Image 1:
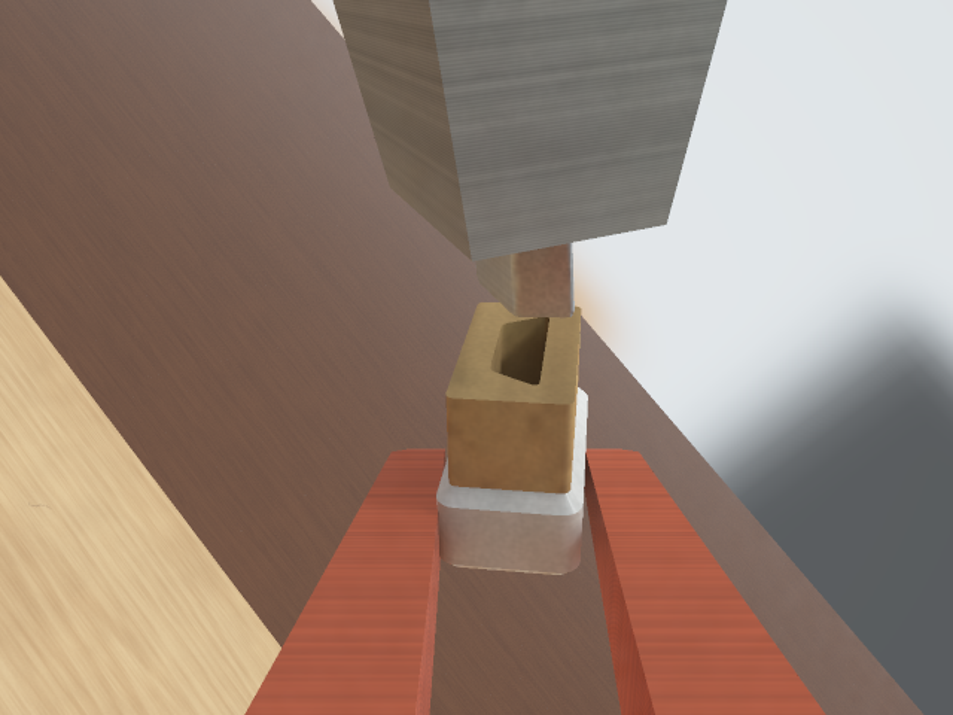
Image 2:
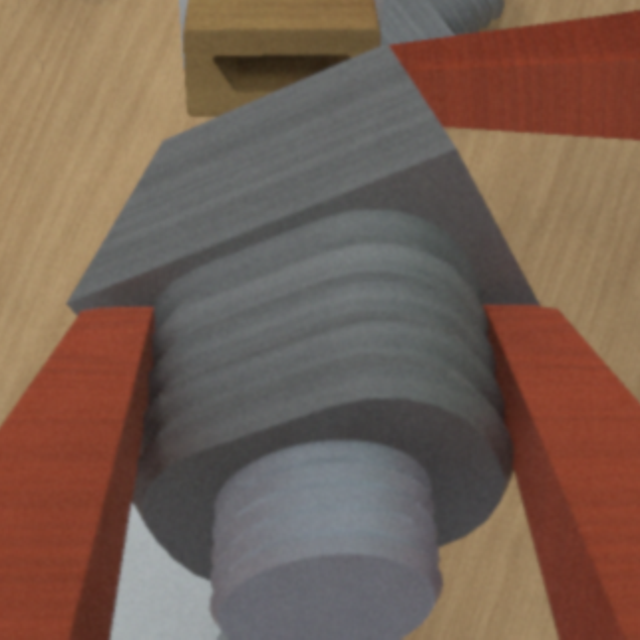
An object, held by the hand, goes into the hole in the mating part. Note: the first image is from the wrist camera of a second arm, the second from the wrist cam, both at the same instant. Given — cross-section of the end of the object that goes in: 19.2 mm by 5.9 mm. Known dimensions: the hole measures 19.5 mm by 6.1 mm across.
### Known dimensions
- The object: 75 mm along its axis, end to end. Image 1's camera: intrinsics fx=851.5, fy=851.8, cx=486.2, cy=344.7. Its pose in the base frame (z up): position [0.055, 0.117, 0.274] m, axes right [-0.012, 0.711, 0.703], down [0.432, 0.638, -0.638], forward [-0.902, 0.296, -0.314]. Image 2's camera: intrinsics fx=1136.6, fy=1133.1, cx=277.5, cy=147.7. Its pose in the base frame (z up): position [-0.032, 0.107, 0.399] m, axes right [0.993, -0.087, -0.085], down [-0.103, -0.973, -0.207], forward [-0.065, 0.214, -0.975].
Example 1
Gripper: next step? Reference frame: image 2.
Swing the object's rear end 4° towards the camera, pivoting on its tip. Turn it 27° clockwise, as seen from its rear end. Shift the object 3.3 mm left. Then slide it straight in.
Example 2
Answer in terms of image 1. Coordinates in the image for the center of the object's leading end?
(518,293)
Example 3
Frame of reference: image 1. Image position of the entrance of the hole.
(520,347)
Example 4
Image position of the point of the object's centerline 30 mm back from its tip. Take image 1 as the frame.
(501,19)
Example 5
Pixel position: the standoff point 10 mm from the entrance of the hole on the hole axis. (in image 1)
(521,271)
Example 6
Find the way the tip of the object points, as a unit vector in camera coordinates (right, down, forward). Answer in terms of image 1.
[0.07, 0.90, 0.42]
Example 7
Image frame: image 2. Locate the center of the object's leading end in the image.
(306,104)
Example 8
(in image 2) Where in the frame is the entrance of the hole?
(281,73)
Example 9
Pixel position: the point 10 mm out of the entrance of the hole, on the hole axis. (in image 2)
(281,109)
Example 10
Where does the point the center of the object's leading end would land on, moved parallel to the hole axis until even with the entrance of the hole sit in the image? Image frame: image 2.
(305,73)
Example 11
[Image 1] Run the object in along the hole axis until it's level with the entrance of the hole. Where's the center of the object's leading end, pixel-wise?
(517,358)
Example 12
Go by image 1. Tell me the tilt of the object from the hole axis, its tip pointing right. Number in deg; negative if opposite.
4
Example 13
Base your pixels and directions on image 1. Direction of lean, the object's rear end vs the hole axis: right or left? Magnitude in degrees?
left, 4°
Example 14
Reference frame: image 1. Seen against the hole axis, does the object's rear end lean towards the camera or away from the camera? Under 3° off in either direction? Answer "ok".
ok
